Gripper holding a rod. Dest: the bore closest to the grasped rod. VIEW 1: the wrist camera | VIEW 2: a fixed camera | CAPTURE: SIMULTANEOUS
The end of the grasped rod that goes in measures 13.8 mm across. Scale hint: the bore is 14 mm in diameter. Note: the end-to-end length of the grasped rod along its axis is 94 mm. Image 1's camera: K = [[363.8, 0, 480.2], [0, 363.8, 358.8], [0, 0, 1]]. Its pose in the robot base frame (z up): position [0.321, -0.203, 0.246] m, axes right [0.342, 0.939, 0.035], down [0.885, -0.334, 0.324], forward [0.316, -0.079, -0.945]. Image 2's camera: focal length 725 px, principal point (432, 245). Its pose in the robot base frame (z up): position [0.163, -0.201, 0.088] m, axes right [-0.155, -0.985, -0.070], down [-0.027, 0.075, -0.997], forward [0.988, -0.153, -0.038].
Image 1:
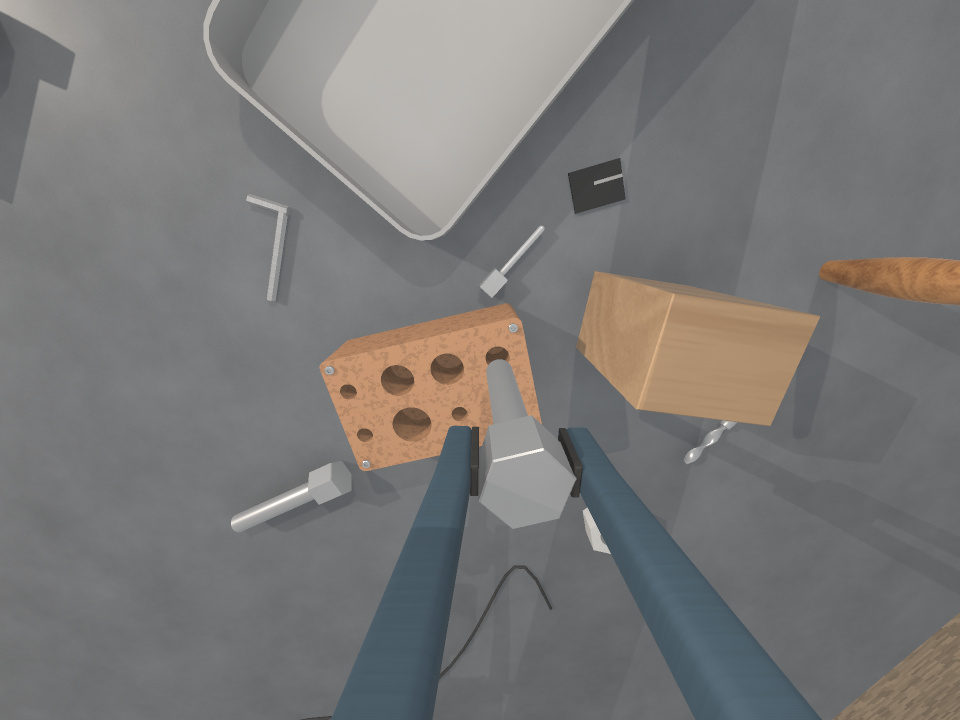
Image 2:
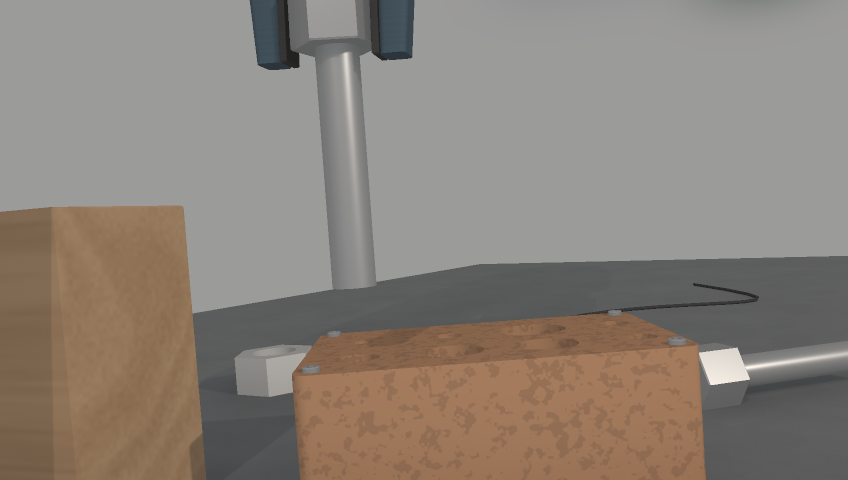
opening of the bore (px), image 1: (497, 357)
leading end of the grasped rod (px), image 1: (499, 371)
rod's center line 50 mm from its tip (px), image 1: (510, 417)
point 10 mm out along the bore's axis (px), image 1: (498, 363)
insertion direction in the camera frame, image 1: [-0.04, -0.32, 0.95]
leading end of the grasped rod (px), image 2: (354, 286)
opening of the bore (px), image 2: (357, 358)
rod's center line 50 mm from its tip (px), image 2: (342, 126)
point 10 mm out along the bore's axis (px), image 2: (354, 326)
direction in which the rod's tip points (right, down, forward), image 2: [0.07, 1.00, 0.04]
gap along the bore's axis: 23 mm
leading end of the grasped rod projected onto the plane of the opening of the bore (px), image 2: (359, 358)
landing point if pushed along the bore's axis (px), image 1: (496, 357)
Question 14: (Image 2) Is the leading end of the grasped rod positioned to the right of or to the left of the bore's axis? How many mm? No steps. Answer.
right, 1 mm
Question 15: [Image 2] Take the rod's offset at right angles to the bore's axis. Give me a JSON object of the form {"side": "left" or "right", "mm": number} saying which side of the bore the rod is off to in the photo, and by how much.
{"side": "right", "mm": 1}
